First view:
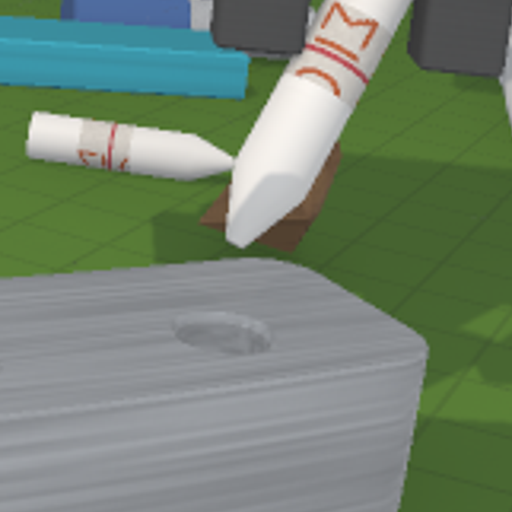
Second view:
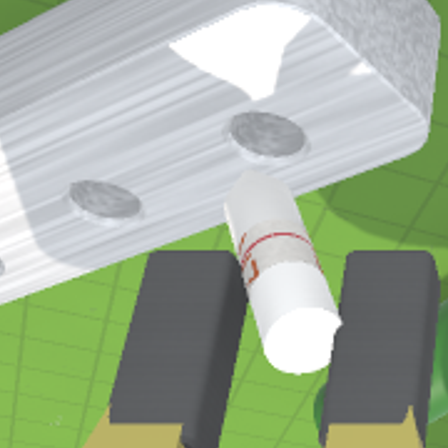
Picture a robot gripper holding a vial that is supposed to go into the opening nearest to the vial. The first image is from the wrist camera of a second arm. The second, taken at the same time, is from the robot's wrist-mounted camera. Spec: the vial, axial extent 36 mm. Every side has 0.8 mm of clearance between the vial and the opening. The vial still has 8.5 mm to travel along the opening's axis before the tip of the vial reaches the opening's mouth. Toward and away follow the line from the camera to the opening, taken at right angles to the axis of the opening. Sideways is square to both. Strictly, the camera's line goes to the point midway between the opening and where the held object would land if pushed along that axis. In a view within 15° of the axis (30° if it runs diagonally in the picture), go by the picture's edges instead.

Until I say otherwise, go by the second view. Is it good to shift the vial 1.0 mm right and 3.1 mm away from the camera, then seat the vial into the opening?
Not yet. Tilt the vial's rear end 14° left and 29° away from the camera, pivoting on its tip. Then make that move, and guide it straight in.
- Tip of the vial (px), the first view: [234, 243]
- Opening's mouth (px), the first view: [223, 332]
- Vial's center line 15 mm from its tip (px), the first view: [303, 118]
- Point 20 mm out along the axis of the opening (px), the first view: [249, 144]
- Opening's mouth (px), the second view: [266, 139]
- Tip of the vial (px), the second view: [249, 176]
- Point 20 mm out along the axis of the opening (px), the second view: [239, 267]
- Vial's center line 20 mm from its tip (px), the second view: [277, 259]
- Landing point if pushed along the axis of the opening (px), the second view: [261, 124]
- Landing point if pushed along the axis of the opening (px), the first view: [223, 320]
